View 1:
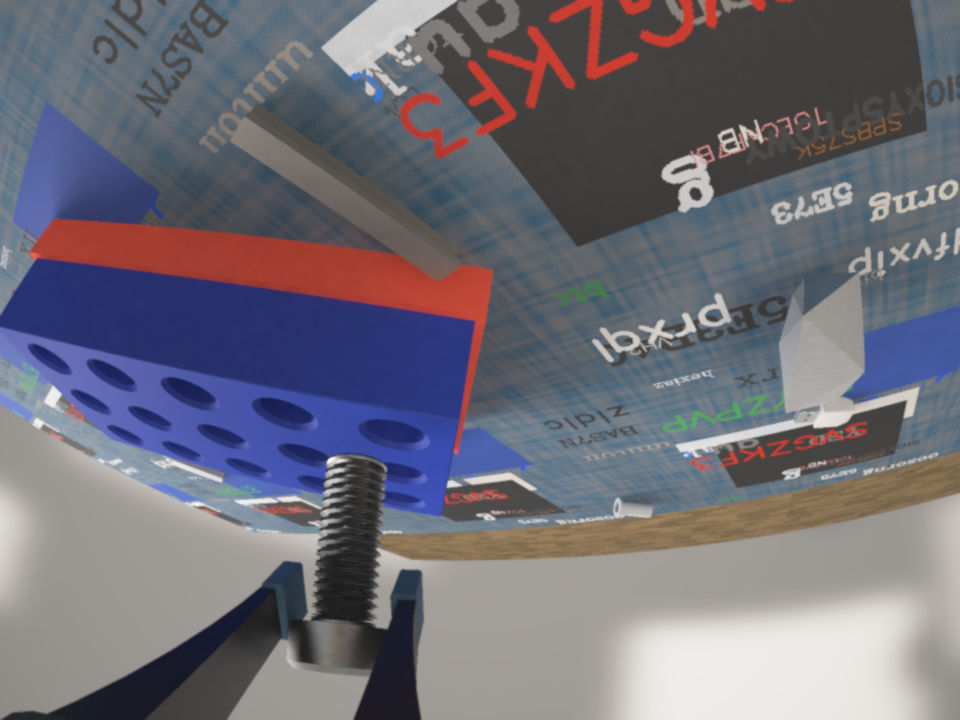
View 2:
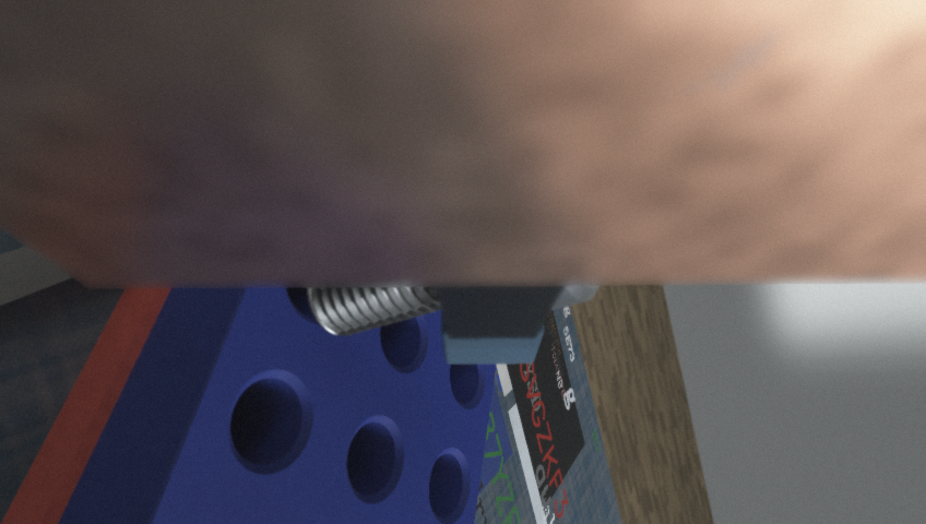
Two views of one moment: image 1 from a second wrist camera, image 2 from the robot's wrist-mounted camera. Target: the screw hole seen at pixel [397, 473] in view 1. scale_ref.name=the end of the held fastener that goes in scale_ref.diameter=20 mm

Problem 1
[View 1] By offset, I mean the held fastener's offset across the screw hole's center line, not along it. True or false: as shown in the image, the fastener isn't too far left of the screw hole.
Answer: False

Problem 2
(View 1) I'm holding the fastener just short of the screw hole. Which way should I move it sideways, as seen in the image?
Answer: Right.

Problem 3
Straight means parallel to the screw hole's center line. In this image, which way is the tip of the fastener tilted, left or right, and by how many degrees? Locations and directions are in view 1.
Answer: Left, 6 degrees

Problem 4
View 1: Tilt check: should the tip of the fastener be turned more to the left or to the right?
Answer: right

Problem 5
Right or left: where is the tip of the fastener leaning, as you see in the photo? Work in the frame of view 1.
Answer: left

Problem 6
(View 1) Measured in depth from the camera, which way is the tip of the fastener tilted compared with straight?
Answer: Away from the camera

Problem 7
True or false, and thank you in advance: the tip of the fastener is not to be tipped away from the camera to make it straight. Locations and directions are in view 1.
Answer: True

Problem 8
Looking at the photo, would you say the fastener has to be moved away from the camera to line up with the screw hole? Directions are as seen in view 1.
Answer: Yes

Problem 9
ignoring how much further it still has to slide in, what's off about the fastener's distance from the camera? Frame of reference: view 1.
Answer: it's too close

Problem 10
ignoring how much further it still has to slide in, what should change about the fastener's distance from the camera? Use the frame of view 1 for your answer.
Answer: make it farther
